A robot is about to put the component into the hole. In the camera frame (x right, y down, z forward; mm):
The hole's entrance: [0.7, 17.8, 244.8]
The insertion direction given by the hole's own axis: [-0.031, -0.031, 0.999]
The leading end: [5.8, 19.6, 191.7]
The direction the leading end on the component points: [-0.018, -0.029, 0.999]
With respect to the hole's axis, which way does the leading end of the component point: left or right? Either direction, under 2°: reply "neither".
neither
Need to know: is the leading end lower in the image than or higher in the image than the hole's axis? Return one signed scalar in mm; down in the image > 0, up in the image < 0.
0
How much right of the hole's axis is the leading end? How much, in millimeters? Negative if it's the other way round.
3
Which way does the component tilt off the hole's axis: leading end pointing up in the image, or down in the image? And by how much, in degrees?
0°
